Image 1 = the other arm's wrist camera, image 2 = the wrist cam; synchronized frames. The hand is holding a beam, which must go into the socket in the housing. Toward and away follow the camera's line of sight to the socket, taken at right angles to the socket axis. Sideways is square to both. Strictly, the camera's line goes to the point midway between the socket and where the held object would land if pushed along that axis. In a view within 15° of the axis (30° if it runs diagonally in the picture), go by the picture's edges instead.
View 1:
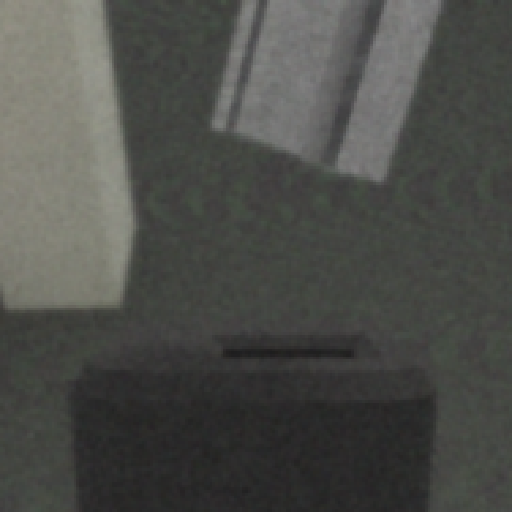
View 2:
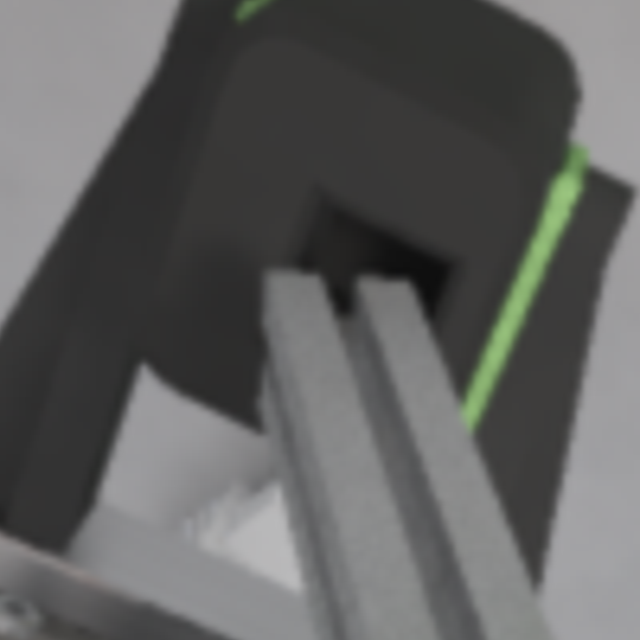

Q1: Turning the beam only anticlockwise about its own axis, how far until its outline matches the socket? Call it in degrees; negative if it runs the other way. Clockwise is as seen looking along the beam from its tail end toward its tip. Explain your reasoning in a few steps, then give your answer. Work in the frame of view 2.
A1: Across its tip, its midline runs from (262, 342) to (403, 352)
Matched to the socket, that would run from (267, 321) to (398, 372)
So it's rolled about 17° anticlockwise
Final answer: -17
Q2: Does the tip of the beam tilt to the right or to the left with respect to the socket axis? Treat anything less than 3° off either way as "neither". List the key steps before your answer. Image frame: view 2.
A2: Tip at (333, 347)
30 mm back along its center line: (394, 537)
If it were straight, that would be at (258, 477)
The difference has a component of 148.5 px to the right
At about 17.11 px/mm, that's 148.5 / 17.11 = 8.7 mm
Its tail end leans asin(8.7 / 30) = 17° that way, so its tip points to the left
Final answer: left
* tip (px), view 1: (294, 155)
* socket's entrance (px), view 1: (291, 345)
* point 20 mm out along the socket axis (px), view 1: (296, 38)
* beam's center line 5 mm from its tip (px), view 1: (316, 76)
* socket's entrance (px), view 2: (360, 302)
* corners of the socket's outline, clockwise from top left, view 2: (319, 200), (453, 268), (399, 399), (269, 335)
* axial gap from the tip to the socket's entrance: 13.0 mm
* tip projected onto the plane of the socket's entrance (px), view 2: (359, 302)
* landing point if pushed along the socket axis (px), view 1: (291, 345)
